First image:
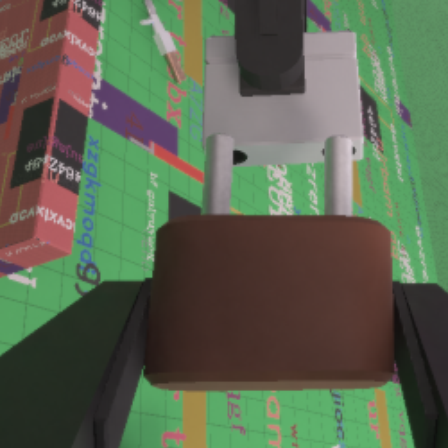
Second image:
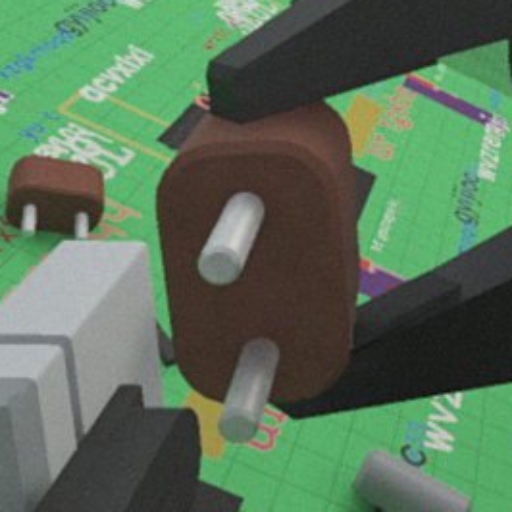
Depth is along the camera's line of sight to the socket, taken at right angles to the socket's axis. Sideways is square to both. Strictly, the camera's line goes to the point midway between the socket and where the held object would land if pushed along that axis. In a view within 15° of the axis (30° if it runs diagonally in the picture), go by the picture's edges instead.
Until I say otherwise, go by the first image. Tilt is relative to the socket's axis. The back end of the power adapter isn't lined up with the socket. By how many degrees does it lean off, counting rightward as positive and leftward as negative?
-3°

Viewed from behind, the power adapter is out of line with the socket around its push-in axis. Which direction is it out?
Clockwise

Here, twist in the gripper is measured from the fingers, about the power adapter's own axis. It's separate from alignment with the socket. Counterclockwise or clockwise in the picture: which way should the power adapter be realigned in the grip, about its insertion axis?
clockwise

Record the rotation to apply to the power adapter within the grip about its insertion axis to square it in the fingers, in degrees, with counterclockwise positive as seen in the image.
-3°

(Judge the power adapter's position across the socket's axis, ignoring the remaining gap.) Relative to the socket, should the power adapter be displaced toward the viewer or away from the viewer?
Away from the viewer

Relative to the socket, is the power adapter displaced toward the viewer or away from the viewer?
Toward the viewer

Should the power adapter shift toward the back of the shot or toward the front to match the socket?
Toward the back

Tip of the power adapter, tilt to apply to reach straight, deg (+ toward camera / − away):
-7°

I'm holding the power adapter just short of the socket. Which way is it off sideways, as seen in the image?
Left.
